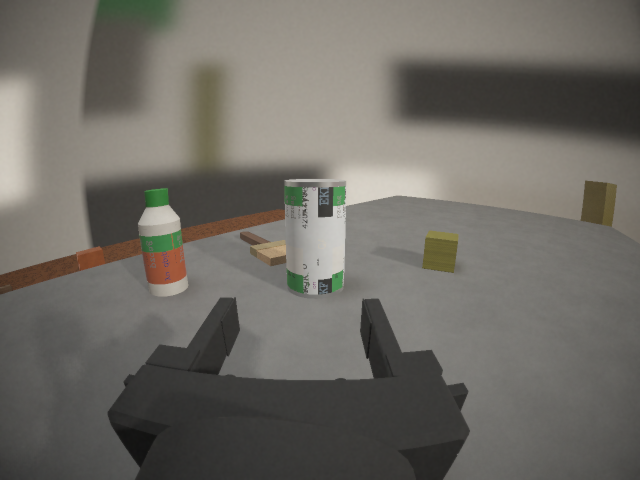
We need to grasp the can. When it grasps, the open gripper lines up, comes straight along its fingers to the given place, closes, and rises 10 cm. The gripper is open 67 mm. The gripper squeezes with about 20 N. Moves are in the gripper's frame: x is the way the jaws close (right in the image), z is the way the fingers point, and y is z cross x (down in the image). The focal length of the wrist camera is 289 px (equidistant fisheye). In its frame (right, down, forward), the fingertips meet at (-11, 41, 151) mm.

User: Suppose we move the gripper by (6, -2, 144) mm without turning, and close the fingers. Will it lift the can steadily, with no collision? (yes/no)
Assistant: no

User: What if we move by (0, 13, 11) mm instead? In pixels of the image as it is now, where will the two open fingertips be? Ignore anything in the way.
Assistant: (244, 323) and (357, 325)

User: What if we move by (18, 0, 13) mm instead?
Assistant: (273, 304) and (388, 303)

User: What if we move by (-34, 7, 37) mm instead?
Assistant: (206, 294) and (301, 296)

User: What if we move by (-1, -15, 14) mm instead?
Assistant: (238, 278) and (356, 279)

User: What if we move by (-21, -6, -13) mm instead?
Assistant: (192, 313) and (321, 318)

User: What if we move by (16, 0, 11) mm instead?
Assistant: (269, 305) and (385, 304)

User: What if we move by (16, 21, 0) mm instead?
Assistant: (270, 346) and (386, 345)

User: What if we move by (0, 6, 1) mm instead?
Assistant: (239, 322) and (360, 323)
